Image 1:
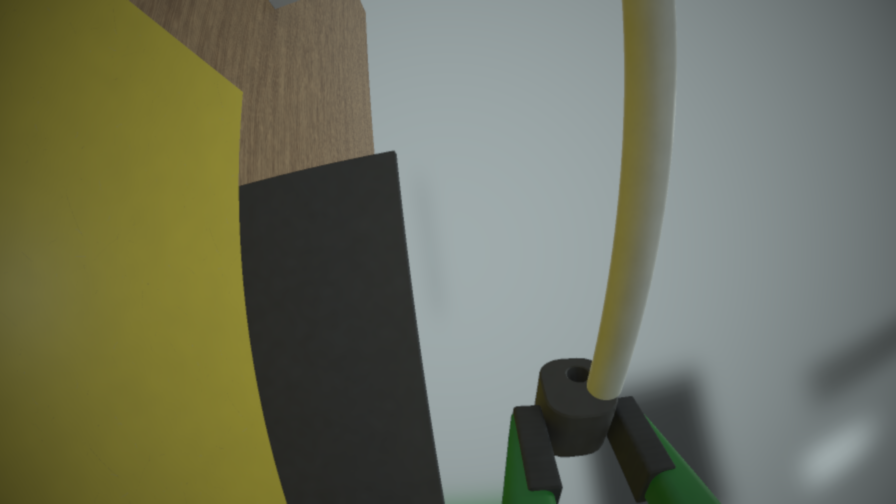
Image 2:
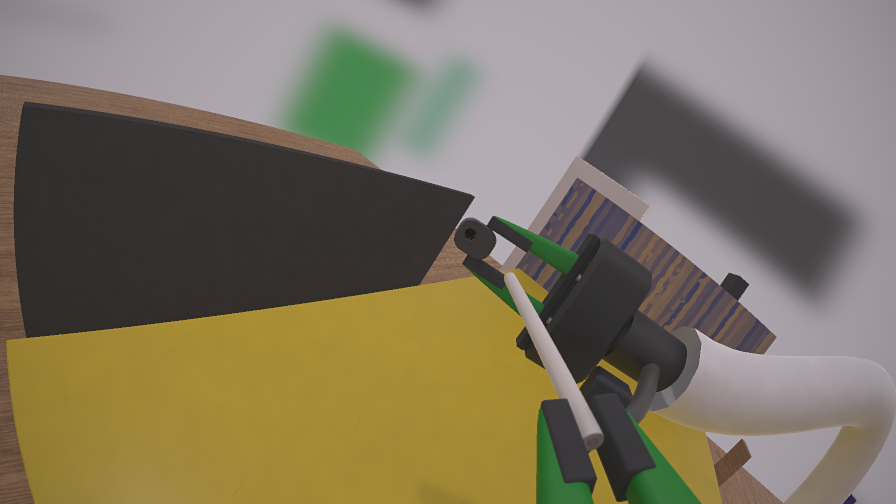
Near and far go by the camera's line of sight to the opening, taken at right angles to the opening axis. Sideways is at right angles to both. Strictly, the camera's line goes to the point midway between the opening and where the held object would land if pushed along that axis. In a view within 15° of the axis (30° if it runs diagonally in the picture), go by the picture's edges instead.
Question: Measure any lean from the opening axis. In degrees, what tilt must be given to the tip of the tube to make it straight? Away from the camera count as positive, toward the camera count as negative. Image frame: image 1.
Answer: -6°

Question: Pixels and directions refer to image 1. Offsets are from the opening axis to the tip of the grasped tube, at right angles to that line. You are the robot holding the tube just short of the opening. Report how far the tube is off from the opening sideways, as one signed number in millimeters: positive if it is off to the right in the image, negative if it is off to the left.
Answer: +7.0 mm

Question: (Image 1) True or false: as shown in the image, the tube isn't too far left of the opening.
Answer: True

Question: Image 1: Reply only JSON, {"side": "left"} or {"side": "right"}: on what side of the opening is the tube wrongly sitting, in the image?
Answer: {"side": "right"}

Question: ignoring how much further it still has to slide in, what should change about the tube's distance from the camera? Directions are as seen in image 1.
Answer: make it farther
